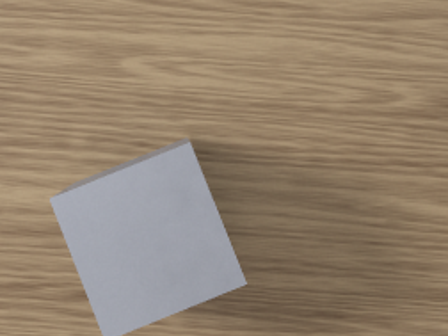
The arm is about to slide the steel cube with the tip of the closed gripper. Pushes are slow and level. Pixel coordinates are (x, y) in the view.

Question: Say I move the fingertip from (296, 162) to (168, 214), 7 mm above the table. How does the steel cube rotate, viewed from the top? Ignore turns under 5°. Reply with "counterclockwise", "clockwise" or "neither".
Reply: neither
